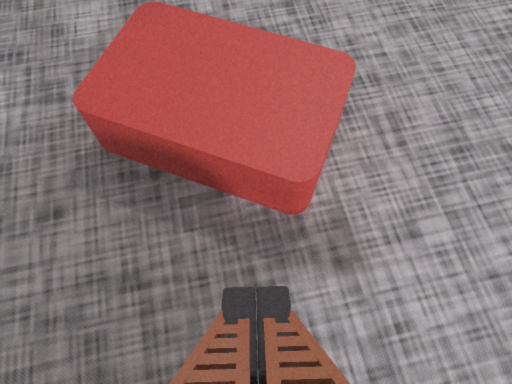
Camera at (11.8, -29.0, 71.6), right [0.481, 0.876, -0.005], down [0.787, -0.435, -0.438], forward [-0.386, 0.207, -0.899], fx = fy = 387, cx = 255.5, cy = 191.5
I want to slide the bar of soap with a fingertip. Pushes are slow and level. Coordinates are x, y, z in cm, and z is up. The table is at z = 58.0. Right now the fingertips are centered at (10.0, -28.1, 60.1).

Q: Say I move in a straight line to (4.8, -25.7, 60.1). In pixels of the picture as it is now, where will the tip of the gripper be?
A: (244, 139)

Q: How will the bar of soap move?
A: It slides, and turns counterclockwise by about 15° (seen from above).

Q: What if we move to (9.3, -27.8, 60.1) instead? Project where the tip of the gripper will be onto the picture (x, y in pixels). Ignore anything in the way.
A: (254, 279)

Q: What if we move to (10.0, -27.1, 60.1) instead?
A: (285, 287)

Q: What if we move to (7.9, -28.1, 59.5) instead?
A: (225, 249)

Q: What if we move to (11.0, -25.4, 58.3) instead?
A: (340, 300)

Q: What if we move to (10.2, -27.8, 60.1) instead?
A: (269, 305)
